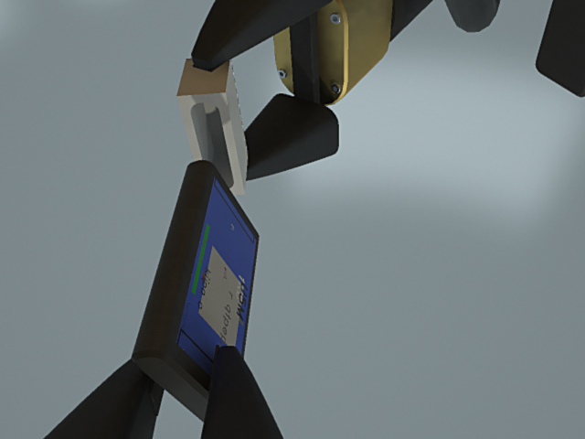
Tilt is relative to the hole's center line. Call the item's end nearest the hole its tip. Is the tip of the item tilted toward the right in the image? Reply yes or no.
yes

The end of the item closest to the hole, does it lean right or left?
It leans right.

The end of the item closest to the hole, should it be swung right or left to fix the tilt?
It should be swung left.

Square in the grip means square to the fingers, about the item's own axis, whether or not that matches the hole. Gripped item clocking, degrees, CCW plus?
+20°

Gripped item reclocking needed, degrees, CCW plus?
-20°

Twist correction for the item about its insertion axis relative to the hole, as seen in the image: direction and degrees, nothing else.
clockwise 17°

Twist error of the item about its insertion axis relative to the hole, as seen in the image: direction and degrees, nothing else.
counterclockwise 17°

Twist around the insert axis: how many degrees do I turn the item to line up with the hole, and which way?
17°, clockwise

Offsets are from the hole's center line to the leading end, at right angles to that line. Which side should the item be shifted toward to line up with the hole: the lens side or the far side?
the far side

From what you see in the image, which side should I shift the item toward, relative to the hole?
The left
